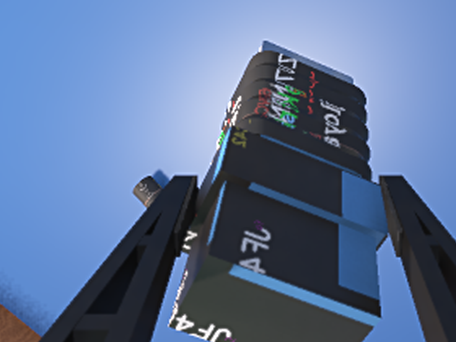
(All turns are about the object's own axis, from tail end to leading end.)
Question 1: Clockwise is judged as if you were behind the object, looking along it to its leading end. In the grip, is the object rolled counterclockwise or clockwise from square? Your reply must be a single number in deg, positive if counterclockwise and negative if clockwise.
-24
